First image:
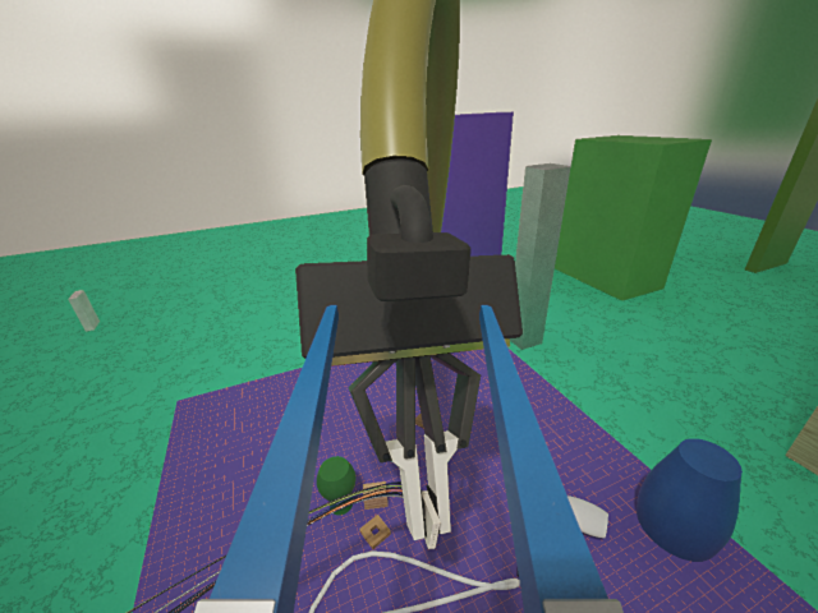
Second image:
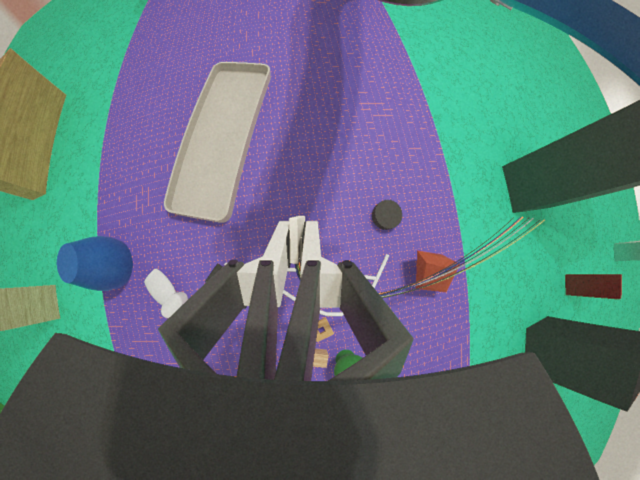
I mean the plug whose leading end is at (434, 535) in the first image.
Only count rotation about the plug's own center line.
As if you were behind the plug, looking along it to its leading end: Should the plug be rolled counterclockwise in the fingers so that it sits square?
no
